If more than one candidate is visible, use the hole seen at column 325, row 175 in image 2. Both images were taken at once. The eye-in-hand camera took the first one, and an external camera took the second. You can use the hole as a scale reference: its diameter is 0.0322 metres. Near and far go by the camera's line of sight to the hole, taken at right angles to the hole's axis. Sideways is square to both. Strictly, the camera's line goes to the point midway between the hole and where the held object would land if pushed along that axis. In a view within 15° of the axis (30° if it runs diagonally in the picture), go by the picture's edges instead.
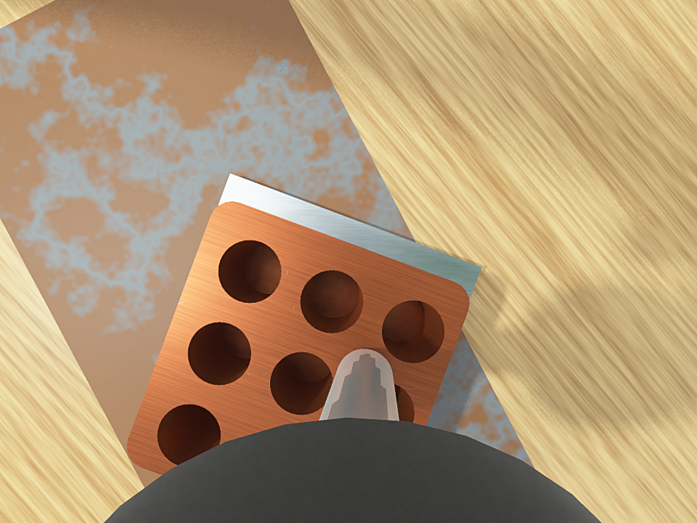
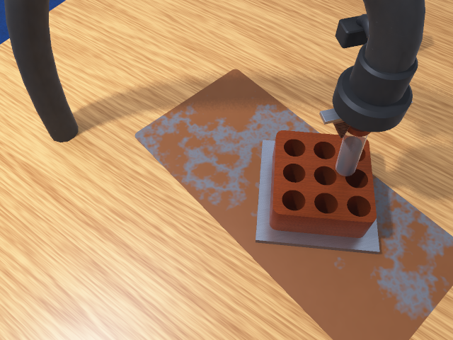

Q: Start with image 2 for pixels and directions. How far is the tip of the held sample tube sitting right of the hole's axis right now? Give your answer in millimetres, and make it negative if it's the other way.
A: 21.5
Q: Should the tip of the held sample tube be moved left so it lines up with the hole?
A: Yes
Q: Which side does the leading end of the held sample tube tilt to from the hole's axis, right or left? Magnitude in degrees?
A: 4 degrees right
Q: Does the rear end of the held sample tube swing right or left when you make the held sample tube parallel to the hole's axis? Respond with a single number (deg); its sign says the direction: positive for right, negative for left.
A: 4
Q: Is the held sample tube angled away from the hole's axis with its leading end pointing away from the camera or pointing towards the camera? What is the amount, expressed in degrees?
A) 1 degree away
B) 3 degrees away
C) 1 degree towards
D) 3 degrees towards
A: B
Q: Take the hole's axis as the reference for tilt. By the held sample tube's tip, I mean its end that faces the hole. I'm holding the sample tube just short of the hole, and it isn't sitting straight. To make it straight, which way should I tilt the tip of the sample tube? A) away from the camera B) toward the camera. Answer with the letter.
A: B
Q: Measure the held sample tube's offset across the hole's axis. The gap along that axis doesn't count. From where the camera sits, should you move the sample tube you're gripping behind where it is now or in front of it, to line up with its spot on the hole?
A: In front
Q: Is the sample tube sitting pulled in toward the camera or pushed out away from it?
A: Pushed out away from the camera, 24.2 mm.
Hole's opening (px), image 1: (301, 383)
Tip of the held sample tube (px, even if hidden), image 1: (364, 376)
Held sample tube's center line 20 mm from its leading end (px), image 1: (363, 390)
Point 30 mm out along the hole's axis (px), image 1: (293, 407)
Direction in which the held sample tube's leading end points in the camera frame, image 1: [0.08, 0.00, 1.00]
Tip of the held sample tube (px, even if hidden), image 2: (345, 168)
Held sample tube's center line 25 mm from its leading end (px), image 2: (348, 158)
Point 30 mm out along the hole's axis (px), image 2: (329, 164)
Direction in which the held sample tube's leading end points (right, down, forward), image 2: [0.09, 0.51, 0.86]
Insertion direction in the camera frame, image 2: [0.00, 0.53, 0.85]
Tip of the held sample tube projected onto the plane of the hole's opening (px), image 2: (345, 168)
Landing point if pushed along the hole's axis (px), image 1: (364, 375)
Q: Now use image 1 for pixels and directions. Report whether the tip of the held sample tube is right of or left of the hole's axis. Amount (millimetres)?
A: 31.6 mm right
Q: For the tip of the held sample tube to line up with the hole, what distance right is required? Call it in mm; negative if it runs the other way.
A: -31.6
